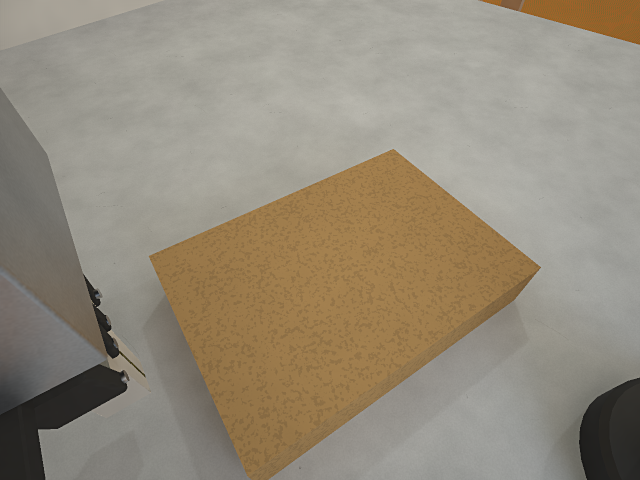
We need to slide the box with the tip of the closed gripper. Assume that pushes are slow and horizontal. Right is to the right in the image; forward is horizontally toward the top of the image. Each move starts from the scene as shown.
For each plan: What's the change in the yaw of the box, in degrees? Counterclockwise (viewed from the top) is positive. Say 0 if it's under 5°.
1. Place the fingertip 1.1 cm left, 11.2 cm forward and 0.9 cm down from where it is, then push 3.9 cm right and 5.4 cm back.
17
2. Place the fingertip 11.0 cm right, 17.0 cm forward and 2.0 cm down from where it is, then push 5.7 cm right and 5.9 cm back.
-32
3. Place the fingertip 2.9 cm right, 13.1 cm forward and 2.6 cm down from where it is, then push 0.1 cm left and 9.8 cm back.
30
